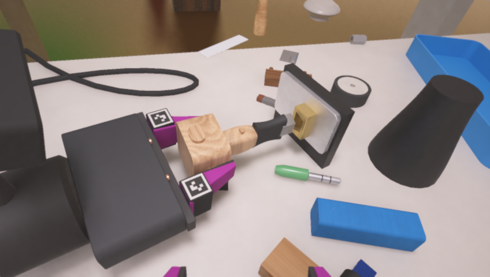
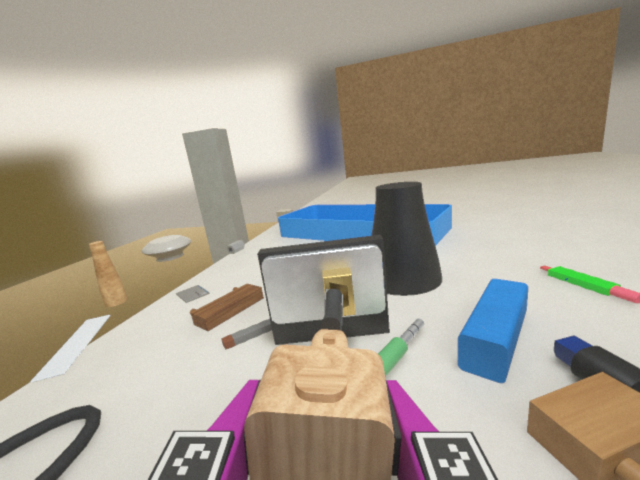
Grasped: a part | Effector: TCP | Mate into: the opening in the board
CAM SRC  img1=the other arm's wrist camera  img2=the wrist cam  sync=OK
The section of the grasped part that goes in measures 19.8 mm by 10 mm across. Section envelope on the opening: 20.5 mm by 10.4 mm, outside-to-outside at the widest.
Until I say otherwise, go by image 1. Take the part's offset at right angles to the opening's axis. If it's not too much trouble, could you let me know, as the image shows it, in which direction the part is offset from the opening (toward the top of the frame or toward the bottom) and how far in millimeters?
Toward the top of the frame, 1 mm
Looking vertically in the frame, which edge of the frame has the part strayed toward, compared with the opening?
The top edge
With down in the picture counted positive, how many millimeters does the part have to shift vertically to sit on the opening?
1 mm
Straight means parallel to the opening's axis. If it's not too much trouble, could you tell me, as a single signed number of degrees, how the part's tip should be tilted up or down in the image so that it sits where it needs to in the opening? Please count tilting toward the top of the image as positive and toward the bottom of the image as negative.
+4°
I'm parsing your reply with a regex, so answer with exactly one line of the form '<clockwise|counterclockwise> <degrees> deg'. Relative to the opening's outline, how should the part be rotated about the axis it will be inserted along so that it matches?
counterclockwise 7 deg
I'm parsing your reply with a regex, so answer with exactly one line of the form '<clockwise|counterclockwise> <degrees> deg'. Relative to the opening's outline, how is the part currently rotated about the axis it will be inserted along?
clockwise 7 deg
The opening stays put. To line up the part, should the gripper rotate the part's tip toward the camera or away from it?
Rotate the tip 3° away from the camera.
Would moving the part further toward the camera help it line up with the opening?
Yes
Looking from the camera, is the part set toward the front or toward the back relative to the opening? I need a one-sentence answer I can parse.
It is set toward the back.
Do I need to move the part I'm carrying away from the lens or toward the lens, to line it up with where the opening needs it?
I need to move it toward the lens.
